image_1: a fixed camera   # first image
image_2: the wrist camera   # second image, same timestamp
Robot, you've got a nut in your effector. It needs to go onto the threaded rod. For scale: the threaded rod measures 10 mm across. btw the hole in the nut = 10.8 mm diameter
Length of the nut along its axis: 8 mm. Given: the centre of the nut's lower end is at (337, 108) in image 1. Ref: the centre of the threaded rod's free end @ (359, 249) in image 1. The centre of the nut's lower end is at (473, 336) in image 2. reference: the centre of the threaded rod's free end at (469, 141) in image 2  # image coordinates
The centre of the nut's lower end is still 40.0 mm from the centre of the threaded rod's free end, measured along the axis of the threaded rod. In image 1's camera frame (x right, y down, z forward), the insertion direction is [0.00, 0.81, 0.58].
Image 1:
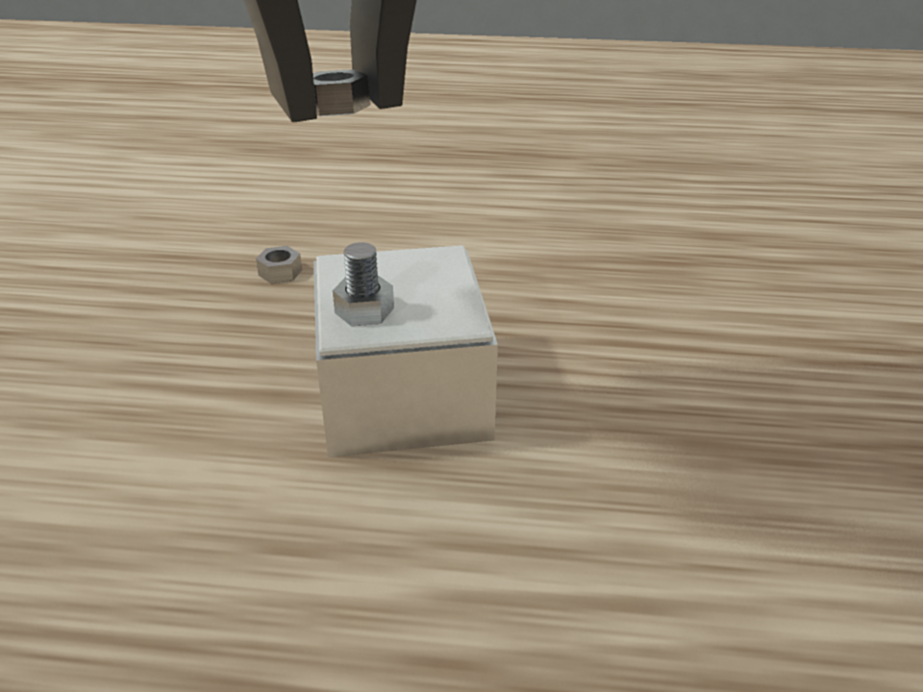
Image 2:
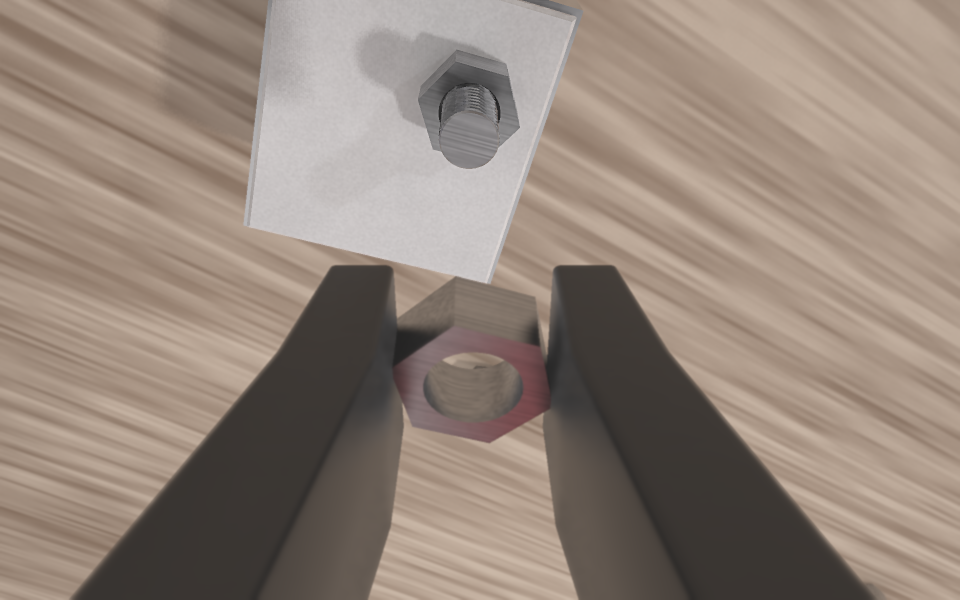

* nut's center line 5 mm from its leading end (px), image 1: (335, 89)
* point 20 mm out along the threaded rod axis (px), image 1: (355, 187)
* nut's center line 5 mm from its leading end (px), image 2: (473, 366)
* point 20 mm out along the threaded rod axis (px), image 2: (468, 194)
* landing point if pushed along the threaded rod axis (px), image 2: (473, 193)
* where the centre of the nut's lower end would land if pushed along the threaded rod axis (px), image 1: (348, 236)
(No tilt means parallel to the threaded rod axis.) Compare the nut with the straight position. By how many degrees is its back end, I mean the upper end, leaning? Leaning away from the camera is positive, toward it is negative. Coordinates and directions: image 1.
+6°
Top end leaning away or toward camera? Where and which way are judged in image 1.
away
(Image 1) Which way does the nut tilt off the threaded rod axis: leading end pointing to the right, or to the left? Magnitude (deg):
right, 2°
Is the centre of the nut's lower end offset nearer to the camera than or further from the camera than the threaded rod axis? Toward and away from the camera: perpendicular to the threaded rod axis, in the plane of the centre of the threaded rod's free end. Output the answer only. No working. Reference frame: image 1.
further
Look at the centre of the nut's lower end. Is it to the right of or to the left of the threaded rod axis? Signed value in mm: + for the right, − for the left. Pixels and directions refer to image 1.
-3
